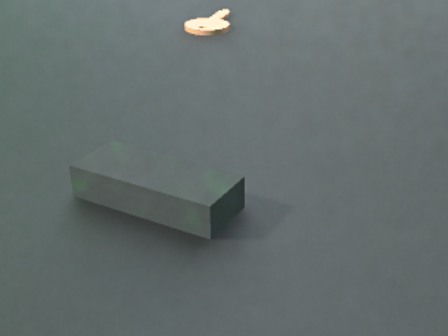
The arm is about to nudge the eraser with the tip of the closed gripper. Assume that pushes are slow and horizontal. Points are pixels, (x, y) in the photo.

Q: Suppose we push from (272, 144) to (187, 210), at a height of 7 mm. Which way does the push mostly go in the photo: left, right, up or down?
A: left

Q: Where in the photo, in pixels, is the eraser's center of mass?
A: (157, 186)

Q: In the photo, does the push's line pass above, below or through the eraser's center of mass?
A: Below it

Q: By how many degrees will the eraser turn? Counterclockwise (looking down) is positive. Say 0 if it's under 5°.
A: -43
